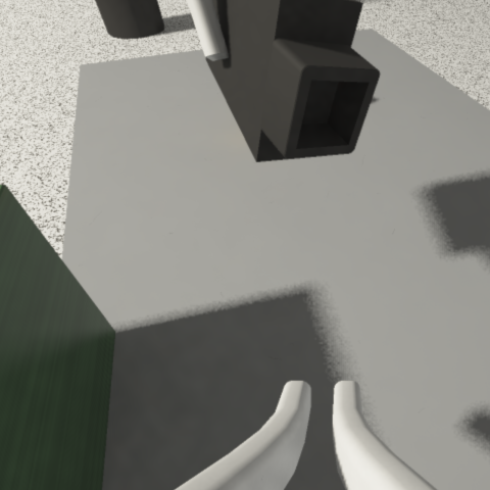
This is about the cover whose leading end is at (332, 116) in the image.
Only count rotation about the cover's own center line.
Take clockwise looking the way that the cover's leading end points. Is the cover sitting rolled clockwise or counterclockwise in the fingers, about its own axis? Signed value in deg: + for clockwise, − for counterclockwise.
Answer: -14.0
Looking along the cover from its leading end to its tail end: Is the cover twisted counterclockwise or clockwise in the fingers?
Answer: Clockwise
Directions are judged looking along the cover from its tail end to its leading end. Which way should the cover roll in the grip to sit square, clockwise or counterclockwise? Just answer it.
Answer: Clockwise
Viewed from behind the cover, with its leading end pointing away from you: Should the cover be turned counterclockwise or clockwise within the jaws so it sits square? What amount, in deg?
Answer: 14.0° clockwise
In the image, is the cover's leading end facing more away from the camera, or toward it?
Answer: Toward
